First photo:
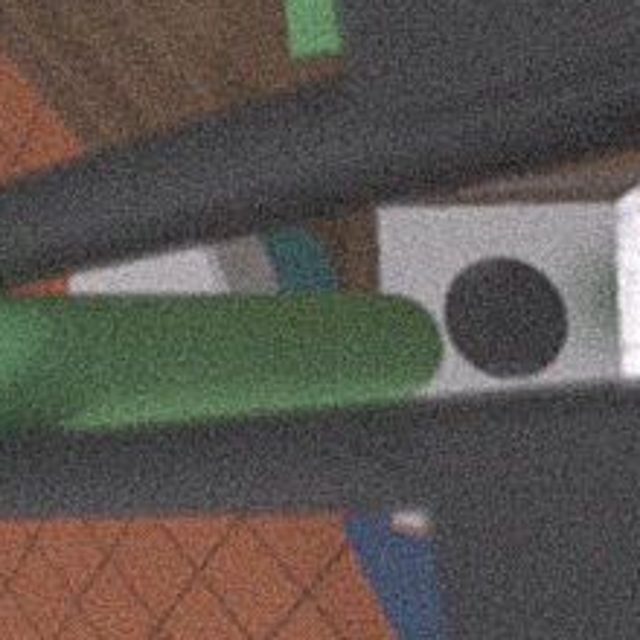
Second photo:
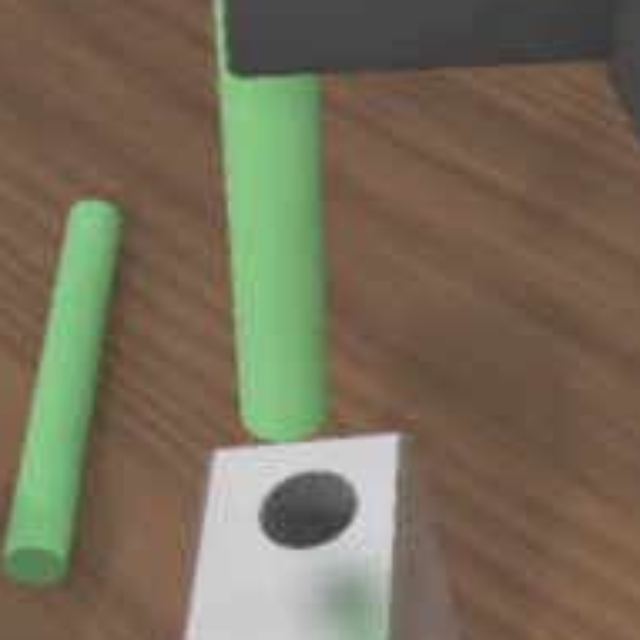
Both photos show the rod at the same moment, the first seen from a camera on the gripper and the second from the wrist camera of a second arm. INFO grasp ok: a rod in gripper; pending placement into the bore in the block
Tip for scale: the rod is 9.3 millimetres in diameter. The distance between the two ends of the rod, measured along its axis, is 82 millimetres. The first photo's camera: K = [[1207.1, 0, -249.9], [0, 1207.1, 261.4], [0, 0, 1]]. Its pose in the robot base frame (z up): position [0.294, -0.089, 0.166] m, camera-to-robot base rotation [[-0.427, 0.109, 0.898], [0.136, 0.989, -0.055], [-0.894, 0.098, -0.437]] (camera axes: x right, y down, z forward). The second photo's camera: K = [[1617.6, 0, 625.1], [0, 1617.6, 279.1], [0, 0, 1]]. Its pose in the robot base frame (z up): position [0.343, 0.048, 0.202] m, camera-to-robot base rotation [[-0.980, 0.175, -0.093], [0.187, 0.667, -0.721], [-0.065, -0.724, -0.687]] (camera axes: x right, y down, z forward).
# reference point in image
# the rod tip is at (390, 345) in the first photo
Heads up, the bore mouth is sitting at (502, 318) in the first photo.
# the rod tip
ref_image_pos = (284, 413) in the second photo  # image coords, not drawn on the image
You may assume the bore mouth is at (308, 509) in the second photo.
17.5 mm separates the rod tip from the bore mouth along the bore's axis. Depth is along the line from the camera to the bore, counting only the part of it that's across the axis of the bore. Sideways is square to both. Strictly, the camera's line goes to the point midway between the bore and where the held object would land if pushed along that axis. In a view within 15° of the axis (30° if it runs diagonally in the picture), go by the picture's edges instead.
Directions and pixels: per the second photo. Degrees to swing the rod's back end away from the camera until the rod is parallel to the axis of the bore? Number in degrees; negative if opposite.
-4
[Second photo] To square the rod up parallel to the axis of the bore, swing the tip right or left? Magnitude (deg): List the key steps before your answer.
Tip at (284, 413)
30 mm back along its center line: (274, 191)
If it were straight, that would be at (221, 213)
The difference has a component of 57.0 px right
At about 10.11 px/mm, that's 57.0 / 10.11 = 5.6 mm
Its back end leans asin(5.6 / 30) = 11° that way, so its tip points left
So: 11 degrees right
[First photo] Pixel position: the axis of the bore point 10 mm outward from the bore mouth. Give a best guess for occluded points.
(435, 330)
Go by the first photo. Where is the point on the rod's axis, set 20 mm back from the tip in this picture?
(262, 351)
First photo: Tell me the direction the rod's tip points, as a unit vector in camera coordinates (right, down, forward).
[0.81, 0.02, 0.58]
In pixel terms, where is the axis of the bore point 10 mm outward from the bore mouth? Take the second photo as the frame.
(291, 455)
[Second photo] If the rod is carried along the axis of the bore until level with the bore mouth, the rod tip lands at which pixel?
(314, 510)
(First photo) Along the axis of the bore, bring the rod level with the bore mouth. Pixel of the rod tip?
(511, 321)
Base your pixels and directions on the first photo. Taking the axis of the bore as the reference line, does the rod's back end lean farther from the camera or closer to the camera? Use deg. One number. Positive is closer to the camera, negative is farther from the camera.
11
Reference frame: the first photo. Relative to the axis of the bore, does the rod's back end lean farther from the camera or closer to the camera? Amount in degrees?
11 degrees closer
